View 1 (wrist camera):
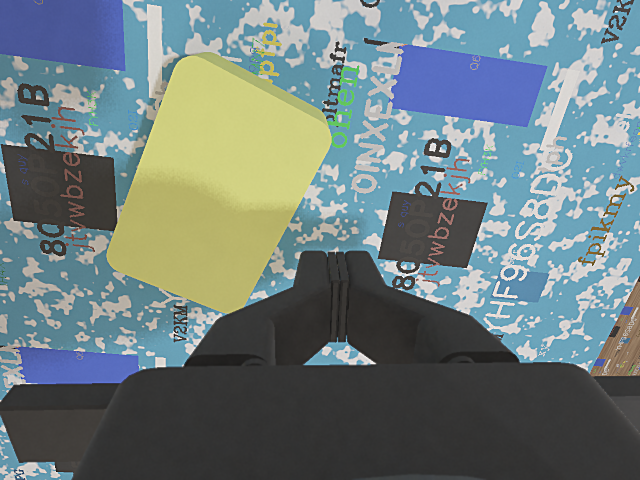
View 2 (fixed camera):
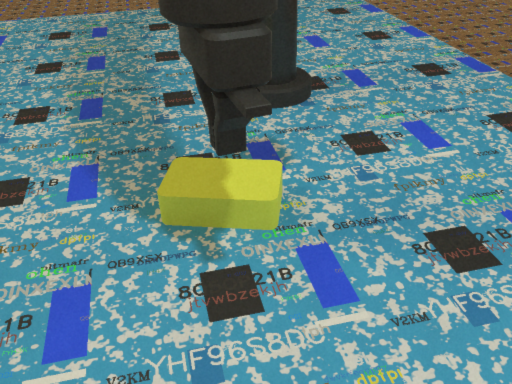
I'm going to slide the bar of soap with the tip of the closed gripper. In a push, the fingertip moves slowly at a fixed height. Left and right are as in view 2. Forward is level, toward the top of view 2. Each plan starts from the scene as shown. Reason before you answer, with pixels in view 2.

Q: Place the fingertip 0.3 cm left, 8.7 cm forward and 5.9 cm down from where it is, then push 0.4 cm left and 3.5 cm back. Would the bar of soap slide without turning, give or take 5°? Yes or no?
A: Center of mass: (223, 191)
Path: (233, 159) to (226, 182)
The line of the push goes through the center of mass.
That leaves almost no lever to turn it.
Answer: Yes

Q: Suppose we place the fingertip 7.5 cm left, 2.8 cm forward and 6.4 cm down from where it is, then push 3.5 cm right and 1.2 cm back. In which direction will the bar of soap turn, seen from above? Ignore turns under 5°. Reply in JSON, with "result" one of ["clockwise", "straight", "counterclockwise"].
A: Center of mass: (223, 191)
Path: (134, 207) to (178, 215)
Looking along the push, its line passes 3.3 cm right of the center of mass.
Pushing on the right turns it counterclockwise.
Answer: {"result": "counterclockwise"}

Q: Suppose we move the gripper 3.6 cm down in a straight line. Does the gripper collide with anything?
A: Path of the gripper's tip: (228, 146) to (231, 193)
Height above the table: 7.3 cm to 3.8 cm
Nothing is in the way.
Answer: No

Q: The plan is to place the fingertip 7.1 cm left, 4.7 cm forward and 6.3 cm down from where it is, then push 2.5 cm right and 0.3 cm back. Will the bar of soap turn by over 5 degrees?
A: Center of mass: (223, 191)
Path: (145, 191) to (177, 192)
The line of the push goes through the center of mass.
That leaves almost no lever to turn it.
Answer: No.
